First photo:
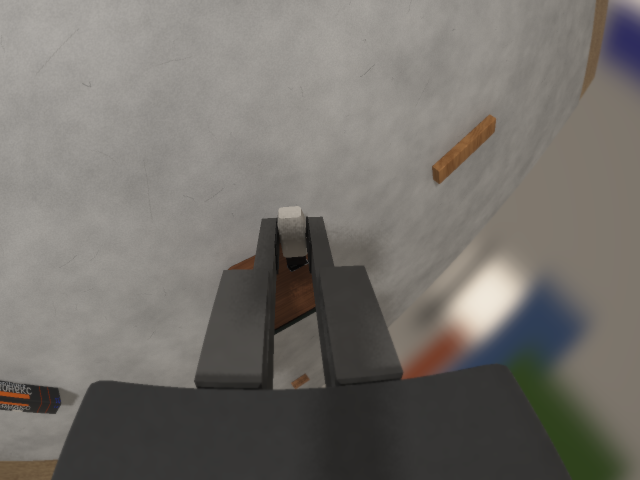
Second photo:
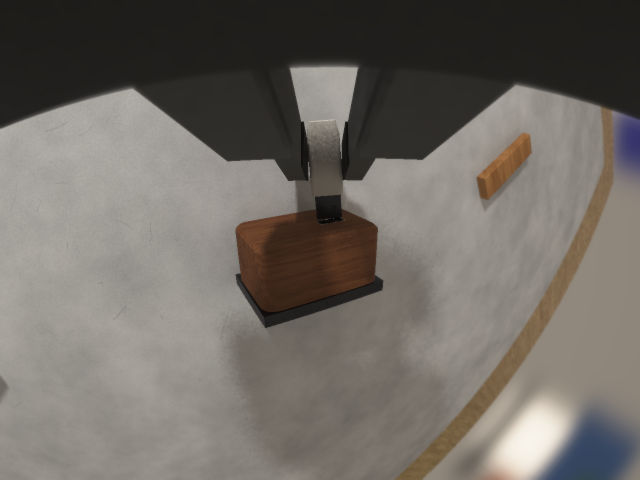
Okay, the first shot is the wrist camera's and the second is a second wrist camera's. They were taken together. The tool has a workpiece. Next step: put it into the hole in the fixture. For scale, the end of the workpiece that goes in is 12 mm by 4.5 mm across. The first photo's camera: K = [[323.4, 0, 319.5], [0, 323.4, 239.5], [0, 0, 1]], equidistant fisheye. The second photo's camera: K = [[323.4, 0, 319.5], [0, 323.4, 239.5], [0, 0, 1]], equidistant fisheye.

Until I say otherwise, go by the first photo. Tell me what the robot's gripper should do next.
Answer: Swing the workpiece's rear end 4° to the right and 2° further from the camera, pivoting on its tip. Roll it 30° anticlockwise, as seen from its rear end. Shift the workpiece 0.7 mm to the right and 0.6 mm nearer to the camera. Then push it straight in.
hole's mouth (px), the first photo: [297, 264]
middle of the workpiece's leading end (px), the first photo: [296, 262]
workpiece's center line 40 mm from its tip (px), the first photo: [290, 219]
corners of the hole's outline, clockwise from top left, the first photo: [287, 265], [304, 257], [308, 262], [291, 271]
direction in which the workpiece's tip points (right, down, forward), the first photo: [0.02, 0.62, 0.79]
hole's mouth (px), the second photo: [330, 220]
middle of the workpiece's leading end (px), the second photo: [329, 217]
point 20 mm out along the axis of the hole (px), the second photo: [330, 179]
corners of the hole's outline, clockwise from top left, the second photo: [316, 221], [339, 217], [344, 220], [322, 224]
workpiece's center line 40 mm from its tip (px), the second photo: [322, 133]
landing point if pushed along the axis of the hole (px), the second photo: [329, 220]
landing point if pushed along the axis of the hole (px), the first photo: [296, 263]

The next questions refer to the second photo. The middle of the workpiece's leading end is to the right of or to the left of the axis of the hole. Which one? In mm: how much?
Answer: left, 0.7 mm
